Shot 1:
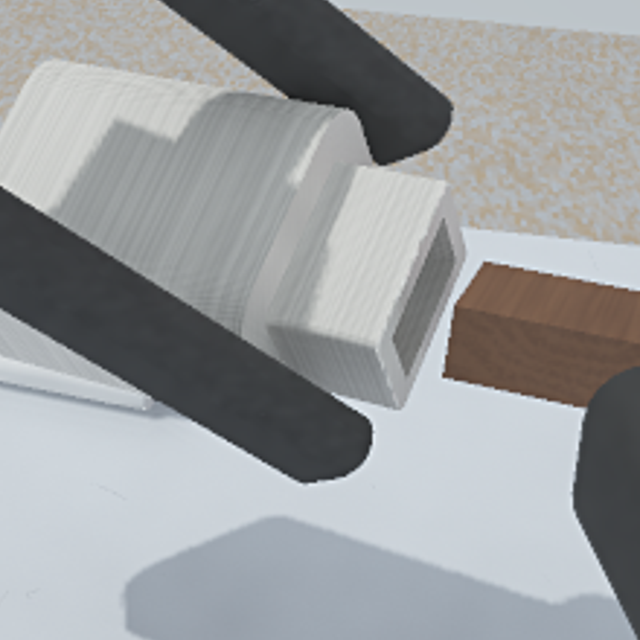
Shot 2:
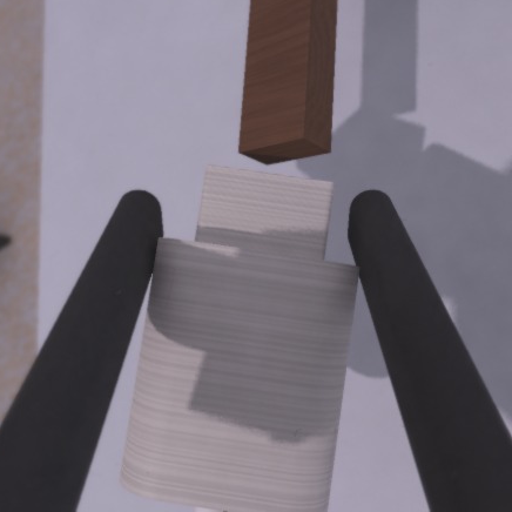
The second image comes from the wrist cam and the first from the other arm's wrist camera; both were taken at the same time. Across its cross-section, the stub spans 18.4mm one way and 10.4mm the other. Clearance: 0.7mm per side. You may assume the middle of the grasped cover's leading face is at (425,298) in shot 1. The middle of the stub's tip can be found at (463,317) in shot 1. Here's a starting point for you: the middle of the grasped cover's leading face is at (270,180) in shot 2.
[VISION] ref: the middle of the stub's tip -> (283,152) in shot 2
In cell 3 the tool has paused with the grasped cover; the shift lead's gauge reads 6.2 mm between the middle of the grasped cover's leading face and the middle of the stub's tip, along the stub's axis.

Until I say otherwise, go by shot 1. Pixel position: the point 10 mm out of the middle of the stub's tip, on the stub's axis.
(392,303)

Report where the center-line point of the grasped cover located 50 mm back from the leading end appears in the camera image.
(117,230)

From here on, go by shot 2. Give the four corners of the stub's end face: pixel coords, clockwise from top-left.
(238,152), (303,138), (330,152), (266,165)

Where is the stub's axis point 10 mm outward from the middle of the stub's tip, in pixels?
(280,195)

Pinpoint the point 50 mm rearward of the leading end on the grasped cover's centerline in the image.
(237,404)

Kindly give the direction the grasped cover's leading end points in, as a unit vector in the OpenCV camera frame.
[0.15, -0.99, 0.08]

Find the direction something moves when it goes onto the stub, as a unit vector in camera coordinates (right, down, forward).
[0.07, -0.98, 0.19]

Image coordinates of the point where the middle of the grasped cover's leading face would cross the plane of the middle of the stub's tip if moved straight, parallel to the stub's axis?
(271,154)

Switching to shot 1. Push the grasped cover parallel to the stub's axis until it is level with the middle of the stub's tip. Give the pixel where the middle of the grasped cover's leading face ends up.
(469,307)

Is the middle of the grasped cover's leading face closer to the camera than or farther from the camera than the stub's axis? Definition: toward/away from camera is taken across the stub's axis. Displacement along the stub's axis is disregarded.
farther

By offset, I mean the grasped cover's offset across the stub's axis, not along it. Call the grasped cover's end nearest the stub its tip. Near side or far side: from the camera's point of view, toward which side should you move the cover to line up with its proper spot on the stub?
Near side

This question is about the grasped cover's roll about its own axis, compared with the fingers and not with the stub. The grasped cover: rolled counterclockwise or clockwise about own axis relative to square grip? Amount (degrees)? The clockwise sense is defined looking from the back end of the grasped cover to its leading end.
counterclockwise, 1°

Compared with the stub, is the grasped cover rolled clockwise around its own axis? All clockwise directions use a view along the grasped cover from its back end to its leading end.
yes

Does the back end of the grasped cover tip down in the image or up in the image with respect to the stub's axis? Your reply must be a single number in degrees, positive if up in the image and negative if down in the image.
1

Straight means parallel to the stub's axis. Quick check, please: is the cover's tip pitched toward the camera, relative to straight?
Yes

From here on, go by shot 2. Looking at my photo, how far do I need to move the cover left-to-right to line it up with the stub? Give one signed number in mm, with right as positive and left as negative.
+2.6 mm

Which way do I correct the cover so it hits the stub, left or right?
right
